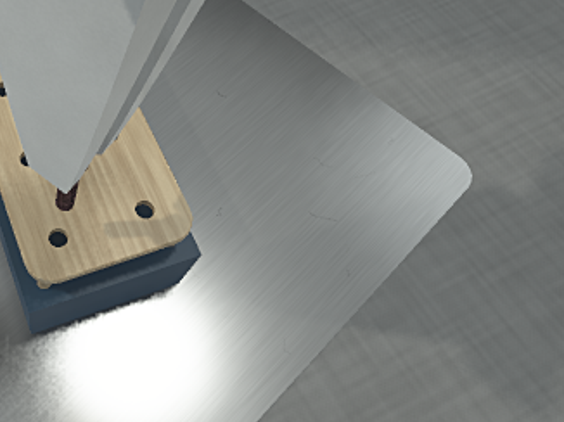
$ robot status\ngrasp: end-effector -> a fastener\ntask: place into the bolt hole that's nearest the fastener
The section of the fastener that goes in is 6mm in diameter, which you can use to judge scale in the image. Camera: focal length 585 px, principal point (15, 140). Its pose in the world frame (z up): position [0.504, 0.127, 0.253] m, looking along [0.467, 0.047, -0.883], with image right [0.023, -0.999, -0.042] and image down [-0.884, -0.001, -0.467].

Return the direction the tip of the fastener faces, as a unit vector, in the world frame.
[-0.06, 0.05, -1.00]
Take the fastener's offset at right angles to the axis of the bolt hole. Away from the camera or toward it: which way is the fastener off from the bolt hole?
away
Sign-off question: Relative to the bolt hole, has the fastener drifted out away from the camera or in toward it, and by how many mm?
Out away from the camera, 3.6 mm
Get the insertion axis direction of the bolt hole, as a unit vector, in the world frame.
[0.00, 0.00, -1.00]
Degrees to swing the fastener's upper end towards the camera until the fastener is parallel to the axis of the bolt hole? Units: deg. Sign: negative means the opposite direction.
4
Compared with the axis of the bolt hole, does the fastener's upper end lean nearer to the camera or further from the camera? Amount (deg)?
4 degrees further
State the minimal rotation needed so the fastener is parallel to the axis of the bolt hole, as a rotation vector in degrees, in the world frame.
[-3, -4, 0]
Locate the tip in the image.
(64, 202)
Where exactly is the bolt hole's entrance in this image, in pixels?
(58, 237)
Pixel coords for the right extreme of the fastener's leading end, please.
(74, 203)
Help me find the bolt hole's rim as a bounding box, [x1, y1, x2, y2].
[48, 228, 68, 247]
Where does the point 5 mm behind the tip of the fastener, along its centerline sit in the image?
(66, 195)
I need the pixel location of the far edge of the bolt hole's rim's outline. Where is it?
(59, 228)
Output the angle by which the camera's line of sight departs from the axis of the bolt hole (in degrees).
18
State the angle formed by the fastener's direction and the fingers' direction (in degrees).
0
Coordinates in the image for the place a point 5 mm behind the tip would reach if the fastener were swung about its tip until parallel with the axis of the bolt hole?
(65, 196)
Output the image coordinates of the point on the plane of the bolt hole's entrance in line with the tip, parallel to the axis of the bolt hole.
(62, 227)
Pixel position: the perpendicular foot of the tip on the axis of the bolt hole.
(60, 213)
